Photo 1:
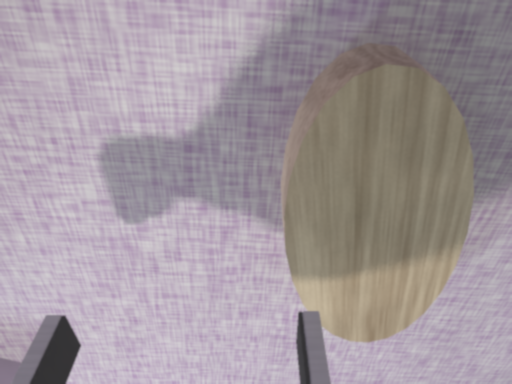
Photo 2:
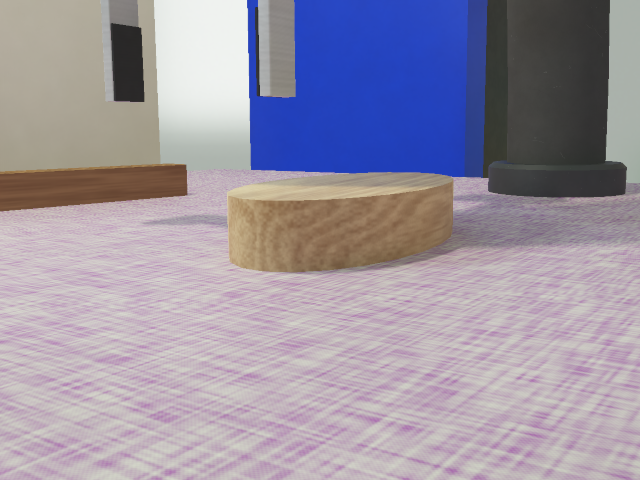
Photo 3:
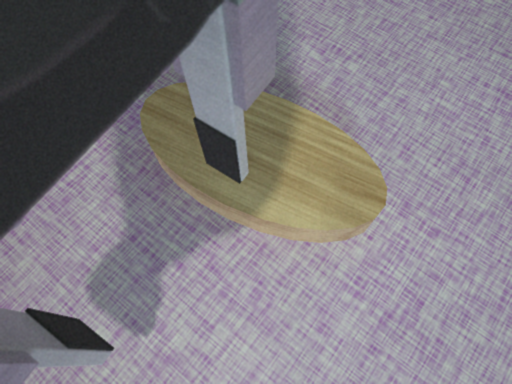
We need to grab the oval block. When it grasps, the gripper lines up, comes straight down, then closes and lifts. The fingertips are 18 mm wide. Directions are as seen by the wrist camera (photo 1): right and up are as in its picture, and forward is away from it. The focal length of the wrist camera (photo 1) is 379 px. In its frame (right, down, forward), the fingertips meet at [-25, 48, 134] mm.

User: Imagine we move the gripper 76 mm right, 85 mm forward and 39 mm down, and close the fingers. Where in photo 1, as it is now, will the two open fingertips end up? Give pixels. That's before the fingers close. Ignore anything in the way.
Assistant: [275, 343] and [412, 341]

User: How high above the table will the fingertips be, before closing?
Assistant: 13 mm

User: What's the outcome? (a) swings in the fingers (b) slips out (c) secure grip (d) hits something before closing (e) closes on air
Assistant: e

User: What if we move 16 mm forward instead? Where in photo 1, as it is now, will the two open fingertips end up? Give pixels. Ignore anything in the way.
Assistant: [93, 315] and [292, 312]

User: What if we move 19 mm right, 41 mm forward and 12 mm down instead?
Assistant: [157, 324] and [328, 322]
